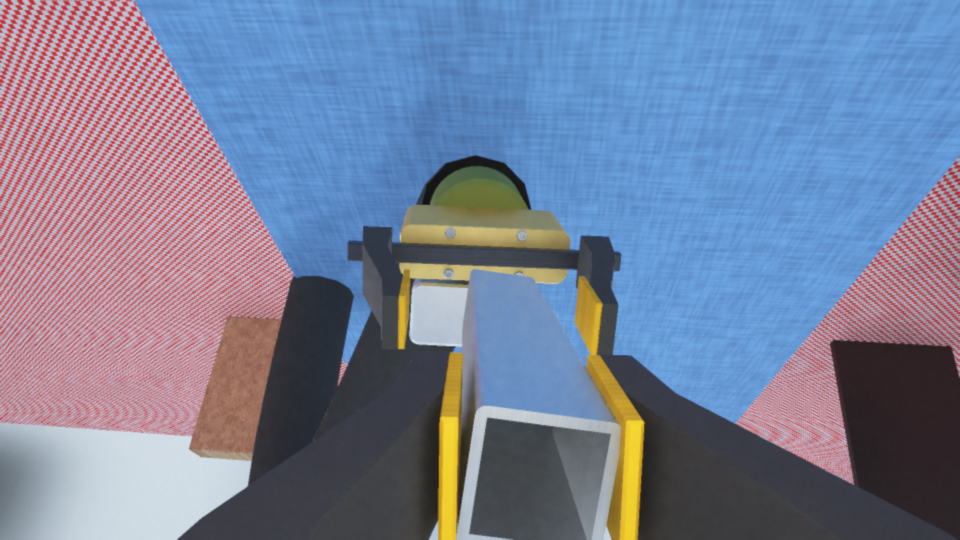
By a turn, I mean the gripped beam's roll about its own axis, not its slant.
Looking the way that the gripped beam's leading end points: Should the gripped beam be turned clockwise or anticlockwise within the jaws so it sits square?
Anticlockwise
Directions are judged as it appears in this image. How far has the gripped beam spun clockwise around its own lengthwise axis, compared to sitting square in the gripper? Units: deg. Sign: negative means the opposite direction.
7
